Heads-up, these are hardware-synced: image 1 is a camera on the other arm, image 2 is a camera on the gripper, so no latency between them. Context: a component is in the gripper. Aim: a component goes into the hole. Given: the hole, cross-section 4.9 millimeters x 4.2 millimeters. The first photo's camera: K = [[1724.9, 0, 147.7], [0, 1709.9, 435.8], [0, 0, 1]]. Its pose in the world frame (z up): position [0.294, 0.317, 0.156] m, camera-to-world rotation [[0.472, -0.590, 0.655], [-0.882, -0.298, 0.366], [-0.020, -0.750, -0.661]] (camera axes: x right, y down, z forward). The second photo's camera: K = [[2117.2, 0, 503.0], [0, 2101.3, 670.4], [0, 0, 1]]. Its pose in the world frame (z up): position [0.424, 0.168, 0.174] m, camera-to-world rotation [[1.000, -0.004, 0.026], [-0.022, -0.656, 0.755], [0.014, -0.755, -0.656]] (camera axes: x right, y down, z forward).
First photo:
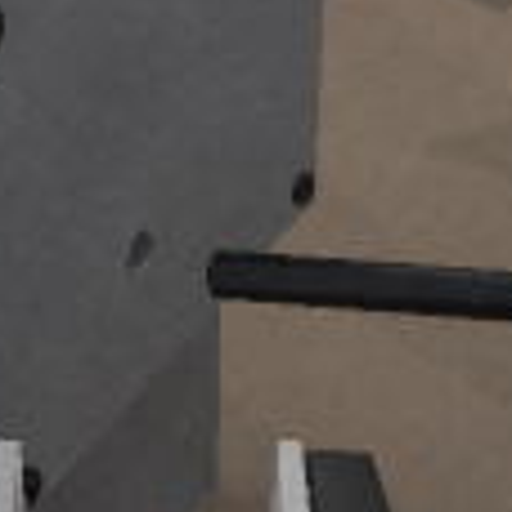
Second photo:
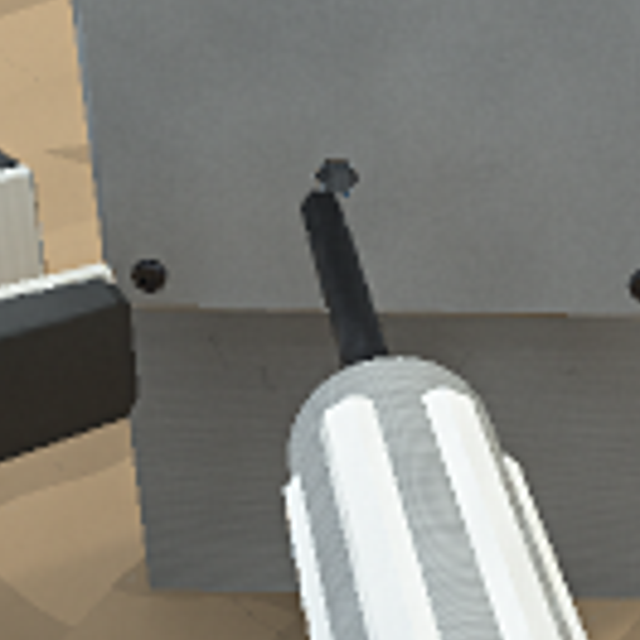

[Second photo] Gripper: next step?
Tilt the component's back end 9° to the left and 9° away from the viewer, pivoting on its leading end. Roll it 6° anticlockwise, as seen from its back end. Shift the component 0.12 cm to the right and 0.09 cm away from the viewer. Then guide it straight in.
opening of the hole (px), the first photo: (139, 252)
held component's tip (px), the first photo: (213, 274)
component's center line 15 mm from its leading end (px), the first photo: (370, 286)
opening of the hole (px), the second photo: (336, 177)
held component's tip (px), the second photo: (320, 206)
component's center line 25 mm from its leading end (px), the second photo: (347, 297)
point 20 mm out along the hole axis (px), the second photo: (322, 268)
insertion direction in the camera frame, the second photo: [0.01, -0.66, 0.76]
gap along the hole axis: 0.86 cm
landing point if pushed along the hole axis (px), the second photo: (326, 168)
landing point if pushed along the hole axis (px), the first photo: (133, 248)
